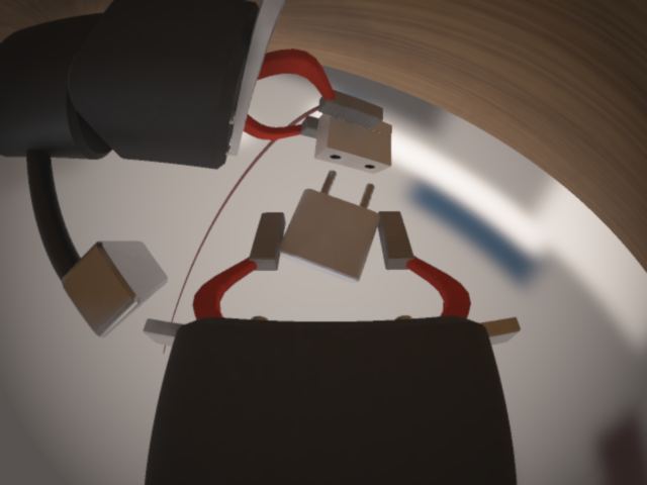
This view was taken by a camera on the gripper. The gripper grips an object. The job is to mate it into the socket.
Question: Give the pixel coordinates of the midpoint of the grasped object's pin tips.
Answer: (352, 178)
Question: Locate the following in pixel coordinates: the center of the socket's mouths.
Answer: (353, 161)
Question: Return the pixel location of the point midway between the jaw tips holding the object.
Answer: (331, 217)
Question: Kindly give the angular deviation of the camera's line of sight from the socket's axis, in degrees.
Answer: 68
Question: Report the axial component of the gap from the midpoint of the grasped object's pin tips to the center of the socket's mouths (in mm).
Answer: 8.7
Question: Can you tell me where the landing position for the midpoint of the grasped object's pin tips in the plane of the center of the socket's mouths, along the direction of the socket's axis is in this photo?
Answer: (353, 161)
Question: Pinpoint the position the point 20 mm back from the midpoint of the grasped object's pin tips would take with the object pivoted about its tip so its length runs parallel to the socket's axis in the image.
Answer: (348, 219)
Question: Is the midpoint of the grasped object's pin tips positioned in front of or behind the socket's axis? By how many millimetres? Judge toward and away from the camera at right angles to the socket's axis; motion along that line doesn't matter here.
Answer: 0.1 mm in front
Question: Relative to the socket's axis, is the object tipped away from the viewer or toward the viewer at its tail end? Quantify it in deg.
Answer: 12° toward
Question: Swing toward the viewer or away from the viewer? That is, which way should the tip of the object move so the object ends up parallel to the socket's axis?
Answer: toward
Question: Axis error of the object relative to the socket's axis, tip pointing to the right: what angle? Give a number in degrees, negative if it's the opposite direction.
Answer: +14
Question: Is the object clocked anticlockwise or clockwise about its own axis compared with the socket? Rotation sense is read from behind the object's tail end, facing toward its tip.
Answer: anticlockwise
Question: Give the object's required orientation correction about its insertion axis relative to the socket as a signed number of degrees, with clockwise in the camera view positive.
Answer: 24°
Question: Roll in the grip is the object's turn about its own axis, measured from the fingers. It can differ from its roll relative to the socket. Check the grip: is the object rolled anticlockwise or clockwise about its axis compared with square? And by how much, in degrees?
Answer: 3° clockwise
